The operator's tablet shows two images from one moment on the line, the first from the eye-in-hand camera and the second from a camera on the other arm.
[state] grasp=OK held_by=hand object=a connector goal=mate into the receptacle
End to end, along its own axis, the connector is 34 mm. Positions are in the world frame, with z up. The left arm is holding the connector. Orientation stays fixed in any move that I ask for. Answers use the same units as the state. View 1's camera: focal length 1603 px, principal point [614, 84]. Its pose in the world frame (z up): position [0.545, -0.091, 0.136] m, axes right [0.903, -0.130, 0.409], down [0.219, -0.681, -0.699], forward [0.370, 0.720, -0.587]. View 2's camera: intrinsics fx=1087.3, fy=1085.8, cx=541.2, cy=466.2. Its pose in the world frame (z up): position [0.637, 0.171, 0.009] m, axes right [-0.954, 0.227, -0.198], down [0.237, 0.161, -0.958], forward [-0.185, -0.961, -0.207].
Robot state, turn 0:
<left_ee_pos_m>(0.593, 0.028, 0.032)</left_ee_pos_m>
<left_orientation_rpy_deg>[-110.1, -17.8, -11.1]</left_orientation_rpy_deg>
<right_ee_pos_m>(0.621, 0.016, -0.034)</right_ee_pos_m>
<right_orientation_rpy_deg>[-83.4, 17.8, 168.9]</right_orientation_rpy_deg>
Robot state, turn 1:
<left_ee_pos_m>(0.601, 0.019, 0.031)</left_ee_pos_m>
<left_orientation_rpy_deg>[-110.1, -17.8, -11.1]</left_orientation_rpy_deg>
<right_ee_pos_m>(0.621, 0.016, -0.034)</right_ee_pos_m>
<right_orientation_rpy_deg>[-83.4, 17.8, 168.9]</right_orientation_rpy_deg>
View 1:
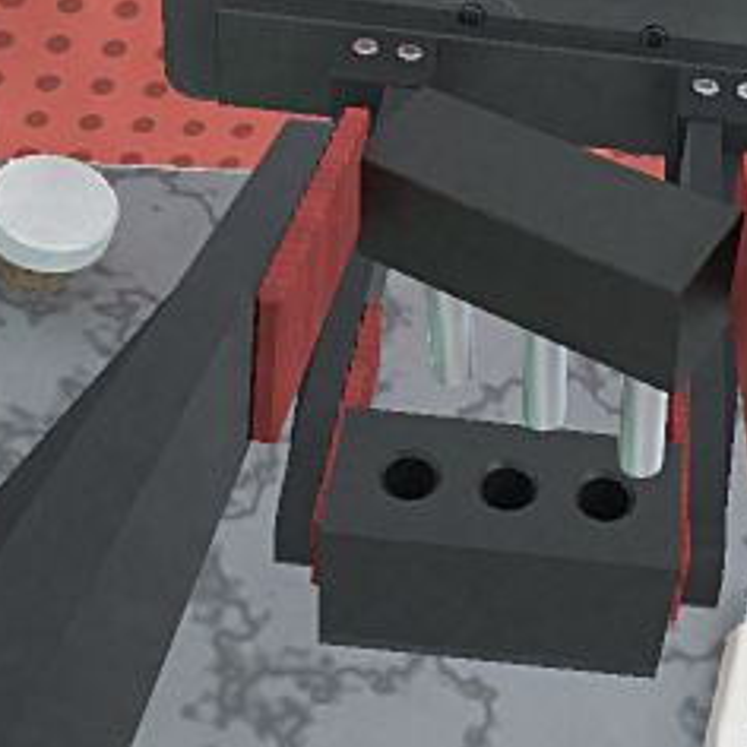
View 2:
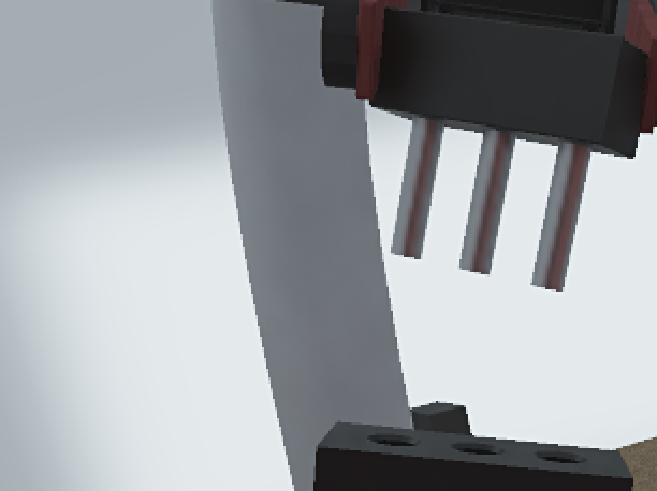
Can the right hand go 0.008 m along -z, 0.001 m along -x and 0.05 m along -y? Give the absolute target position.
(0.620, -0.034, -0.042)

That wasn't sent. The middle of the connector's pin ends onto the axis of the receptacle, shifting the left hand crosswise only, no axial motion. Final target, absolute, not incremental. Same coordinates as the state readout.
(0.600, 0.028, 0.030)
